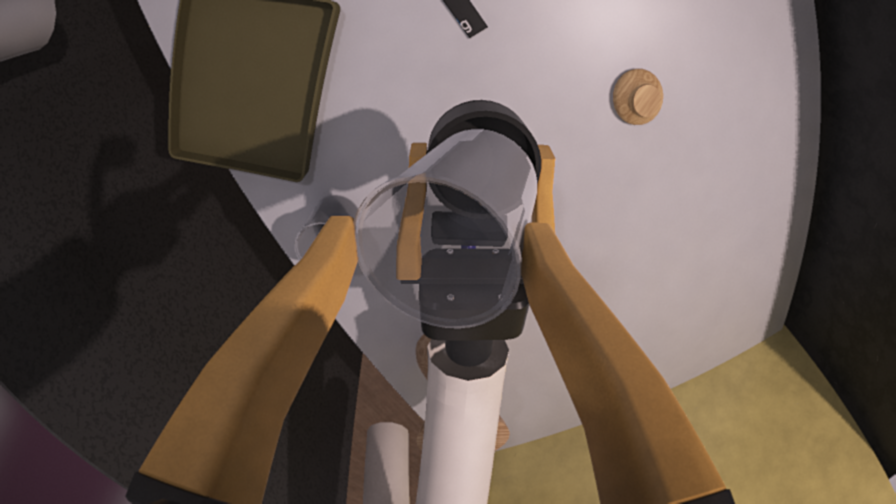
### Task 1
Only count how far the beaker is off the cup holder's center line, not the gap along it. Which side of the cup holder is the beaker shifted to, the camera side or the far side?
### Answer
The camera side, 6.4 mm.
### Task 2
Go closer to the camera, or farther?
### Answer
Farther.
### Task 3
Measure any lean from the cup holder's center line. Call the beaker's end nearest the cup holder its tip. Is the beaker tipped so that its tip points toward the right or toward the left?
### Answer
Its tip points toward the right.
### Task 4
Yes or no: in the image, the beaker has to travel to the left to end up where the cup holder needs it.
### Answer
No
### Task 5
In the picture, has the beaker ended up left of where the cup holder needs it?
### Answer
Yes
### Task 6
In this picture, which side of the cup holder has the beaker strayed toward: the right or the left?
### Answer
It has strayed toward the left.
